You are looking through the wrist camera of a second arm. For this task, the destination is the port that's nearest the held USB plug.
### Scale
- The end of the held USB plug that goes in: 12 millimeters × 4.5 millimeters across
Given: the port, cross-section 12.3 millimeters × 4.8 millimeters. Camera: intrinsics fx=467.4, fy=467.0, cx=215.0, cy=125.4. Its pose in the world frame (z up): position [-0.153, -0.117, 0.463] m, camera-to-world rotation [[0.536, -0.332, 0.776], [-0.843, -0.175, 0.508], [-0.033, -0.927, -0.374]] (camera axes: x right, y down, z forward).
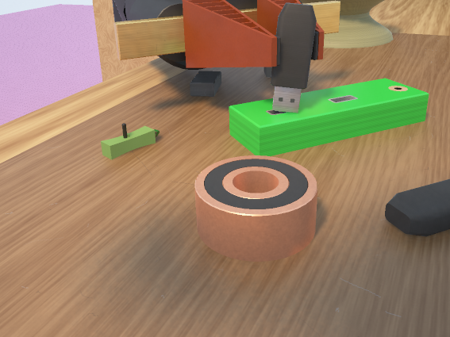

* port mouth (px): (281, 110)
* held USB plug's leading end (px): (284, 110)
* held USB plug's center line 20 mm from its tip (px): (290, 68)
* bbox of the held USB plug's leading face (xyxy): [271, 107, 298, 113]
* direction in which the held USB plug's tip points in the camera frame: [-0.08, 0.94, 0.32]
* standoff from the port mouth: 0.9 mm
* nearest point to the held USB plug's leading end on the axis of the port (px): (281, 108)
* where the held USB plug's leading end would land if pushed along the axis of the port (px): (284, 112)
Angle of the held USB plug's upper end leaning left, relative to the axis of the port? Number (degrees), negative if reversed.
-5.8
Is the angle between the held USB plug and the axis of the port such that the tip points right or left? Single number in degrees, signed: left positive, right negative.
5.8
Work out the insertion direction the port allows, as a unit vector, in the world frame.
[0.00, 0.00, -1.00]
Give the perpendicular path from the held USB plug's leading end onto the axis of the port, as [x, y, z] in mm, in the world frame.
[1.4, 2.3, 0.0]
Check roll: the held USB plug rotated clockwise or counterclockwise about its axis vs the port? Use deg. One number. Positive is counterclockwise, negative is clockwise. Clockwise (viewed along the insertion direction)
-30.6
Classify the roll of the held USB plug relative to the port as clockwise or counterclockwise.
clockwise
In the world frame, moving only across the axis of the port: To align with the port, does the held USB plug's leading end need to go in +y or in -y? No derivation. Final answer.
+y
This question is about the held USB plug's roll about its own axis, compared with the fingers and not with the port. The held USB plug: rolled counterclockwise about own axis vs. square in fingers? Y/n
no
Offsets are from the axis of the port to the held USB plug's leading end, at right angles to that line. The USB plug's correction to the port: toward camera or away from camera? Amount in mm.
Away from camera, 2.3 mm.
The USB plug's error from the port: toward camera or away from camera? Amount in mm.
Toward camera, 2.3 mm.
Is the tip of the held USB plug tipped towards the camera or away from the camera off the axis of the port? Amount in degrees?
4.3° towards
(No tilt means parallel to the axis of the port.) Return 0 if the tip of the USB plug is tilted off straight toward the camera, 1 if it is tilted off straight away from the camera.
0
